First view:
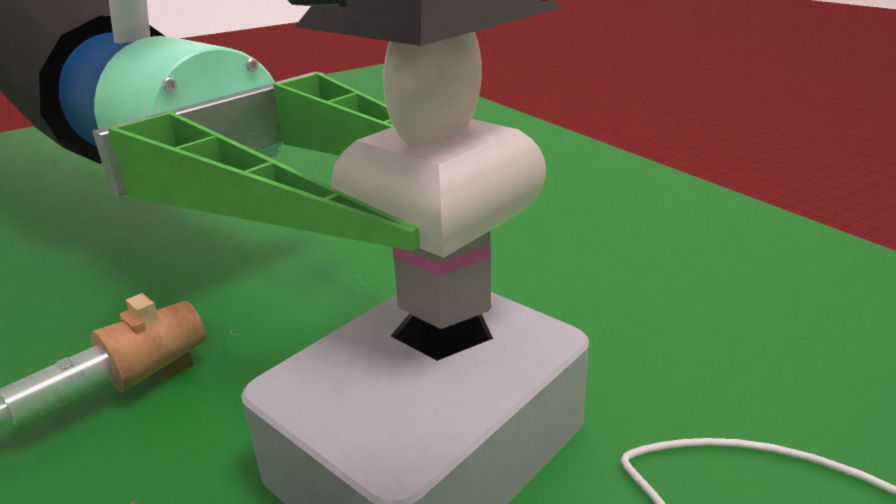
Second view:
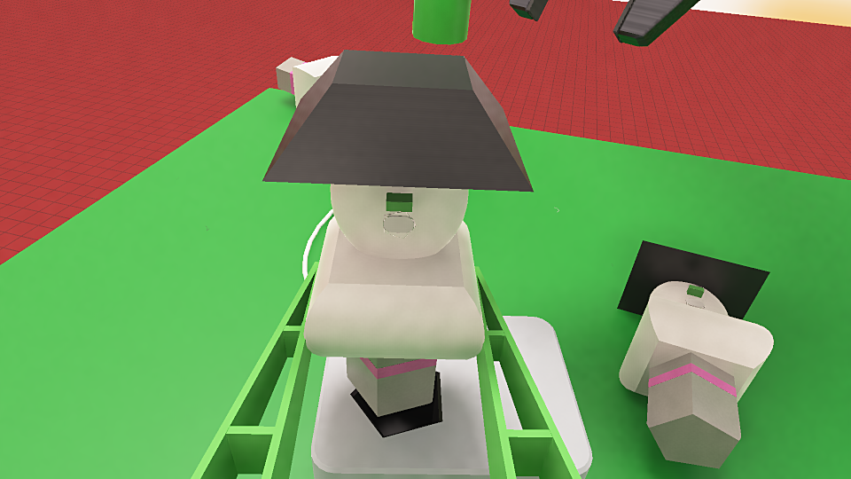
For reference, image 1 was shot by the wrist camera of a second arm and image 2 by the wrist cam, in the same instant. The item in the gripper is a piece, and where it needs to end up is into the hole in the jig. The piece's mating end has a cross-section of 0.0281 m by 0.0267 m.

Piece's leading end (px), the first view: (445, 302)
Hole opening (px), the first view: (443, 327)
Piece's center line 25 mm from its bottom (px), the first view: (442, 229)
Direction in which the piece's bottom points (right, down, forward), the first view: [0.04, 0.88, 0.48]
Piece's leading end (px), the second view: (393, 380)
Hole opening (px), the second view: (400, 395)
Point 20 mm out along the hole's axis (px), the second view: (402, 353)
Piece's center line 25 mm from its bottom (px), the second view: (395, 324)
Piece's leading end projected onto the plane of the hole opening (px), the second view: (393, 396)
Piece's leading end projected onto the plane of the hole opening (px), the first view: (447, 323)

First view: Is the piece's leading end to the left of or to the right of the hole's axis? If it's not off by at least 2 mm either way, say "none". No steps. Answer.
none

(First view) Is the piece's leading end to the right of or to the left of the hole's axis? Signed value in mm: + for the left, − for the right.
-1

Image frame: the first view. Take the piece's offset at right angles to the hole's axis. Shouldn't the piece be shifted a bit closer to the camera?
Yes

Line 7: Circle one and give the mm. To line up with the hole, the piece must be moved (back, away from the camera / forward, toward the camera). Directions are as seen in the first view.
Forward, toward the camera, 2 mm

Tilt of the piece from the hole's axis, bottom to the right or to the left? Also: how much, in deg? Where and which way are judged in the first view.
0°
